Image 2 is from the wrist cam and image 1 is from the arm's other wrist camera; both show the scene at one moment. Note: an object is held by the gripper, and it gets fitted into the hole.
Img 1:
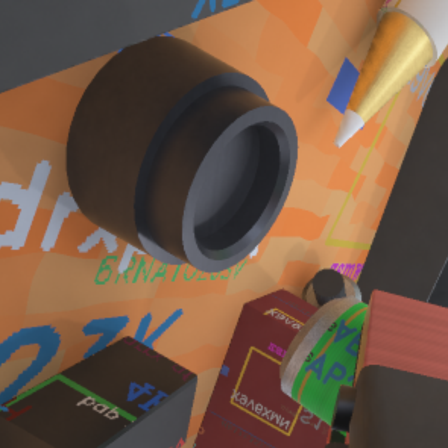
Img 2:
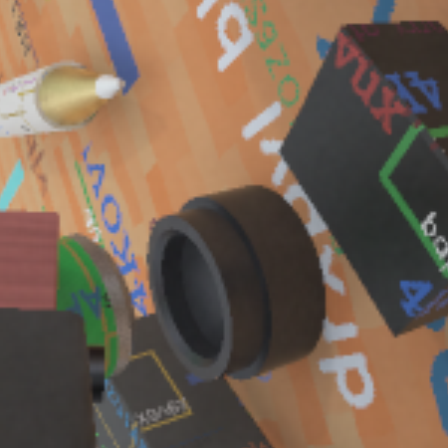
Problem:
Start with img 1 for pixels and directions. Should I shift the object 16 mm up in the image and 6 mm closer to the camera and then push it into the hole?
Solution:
No. Tilt the object's back end 5° up in the image, pivoting on its leading end. Then make that move, and push it straight in.
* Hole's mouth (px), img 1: (246, 194)
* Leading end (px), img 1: (312, 338)
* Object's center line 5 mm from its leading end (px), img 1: (334, 354)
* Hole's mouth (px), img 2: (185, 298)
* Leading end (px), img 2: (105, 300)
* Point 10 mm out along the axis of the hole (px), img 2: (135, 313)
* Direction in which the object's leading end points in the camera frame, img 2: [0.88, -0.28, 0.39]
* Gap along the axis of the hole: 21 mm
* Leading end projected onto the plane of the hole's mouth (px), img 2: (224, 267)
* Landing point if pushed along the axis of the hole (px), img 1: (213, 282)
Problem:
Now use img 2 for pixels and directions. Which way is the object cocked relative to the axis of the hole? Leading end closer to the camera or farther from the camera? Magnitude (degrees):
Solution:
Farther, 5°
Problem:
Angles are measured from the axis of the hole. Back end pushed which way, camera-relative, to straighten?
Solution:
Away from the camera.
